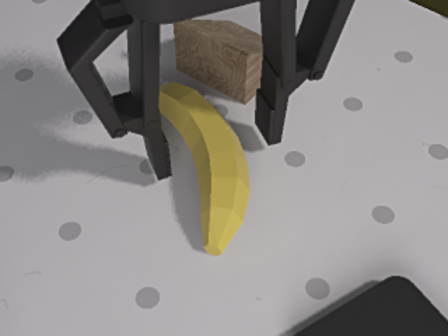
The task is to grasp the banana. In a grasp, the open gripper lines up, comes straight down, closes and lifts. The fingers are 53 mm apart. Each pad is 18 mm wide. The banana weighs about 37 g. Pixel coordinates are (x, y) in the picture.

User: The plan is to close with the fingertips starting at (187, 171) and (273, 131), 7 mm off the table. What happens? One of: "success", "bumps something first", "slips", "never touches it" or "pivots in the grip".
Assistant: success
